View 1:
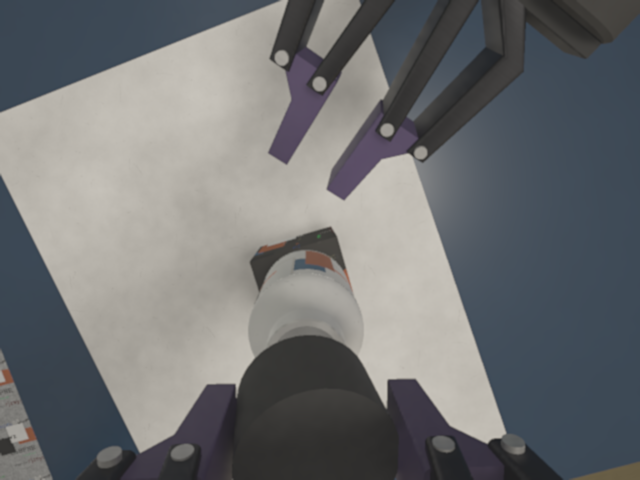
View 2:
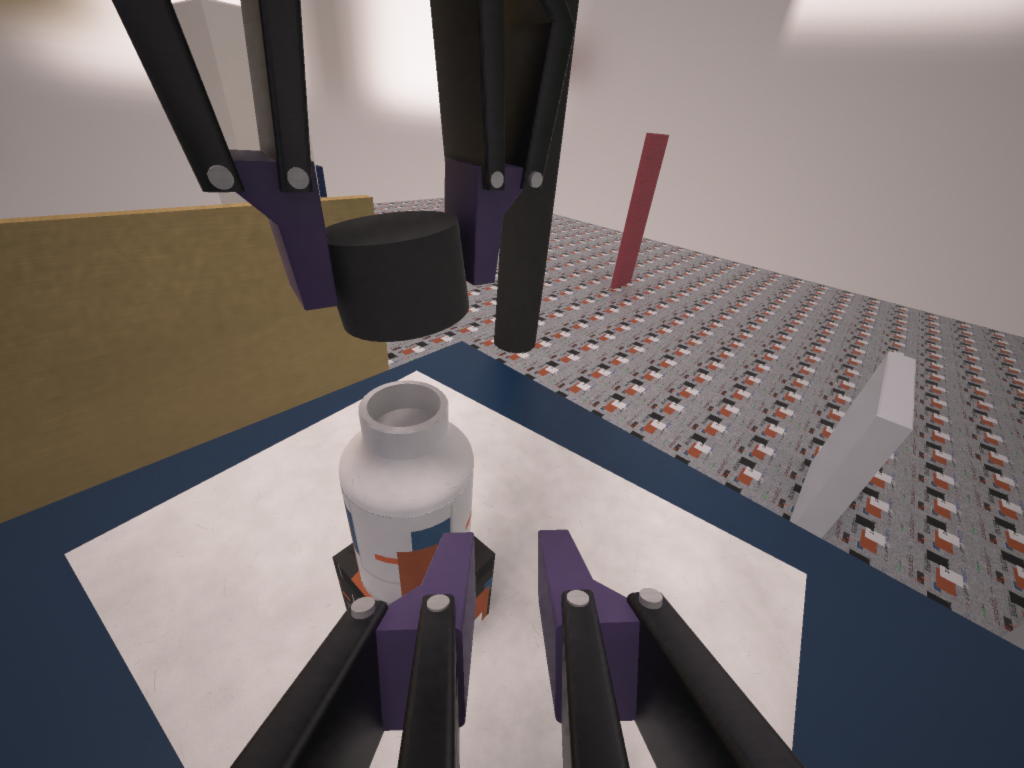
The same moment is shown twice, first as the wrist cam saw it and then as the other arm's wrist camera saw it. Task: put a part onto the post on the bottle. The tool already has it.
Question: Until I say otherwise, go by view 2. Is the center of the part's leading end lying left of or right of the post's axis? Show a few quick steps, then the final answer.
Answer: Leading end at (407, 312), post at (404, 403)
Gap along the axis ≈ 46.1 mm
Pushed straight on, it lands at (413, 414)
Its miss has a component of 8.6 px right
Scale that way ≈ 2.43 px/mm
Offset = 8.6 / 2.43 = 3.5 mm
Answer: Right

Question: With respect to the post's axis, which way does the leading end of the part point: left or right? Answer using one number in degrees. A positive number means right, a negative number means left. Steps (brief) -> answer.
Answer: Leading end at (407, 312)
20 mm back along its center line: (395, 256)
If it were straight, that would be at (404, 256)
The difference has a component of 9.4 px left
At about 3.17 px/mm, that's 9.4 / 3.17 = 3.0 mm
Its back end leans asin(3.0 / 20) = 9° that way, so its leading end points right
Answer: 9
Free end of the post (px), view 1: (306, 359)
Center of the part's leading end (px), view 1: (304, 395)
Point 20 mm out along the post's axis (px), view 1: (306, 381)
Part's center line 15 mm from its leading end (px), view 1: (311, 426)
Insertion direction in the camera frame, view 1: [-0.03, -0.14, 0.99]
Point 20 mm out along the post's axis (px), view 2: (401, 364)
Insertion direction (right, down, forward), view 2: [-0.09, 0.83, 0.56]
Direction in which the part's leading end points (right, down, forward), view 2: [0.06, 0.82, 0.56]
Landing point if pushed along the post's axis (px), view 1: (304, 340)
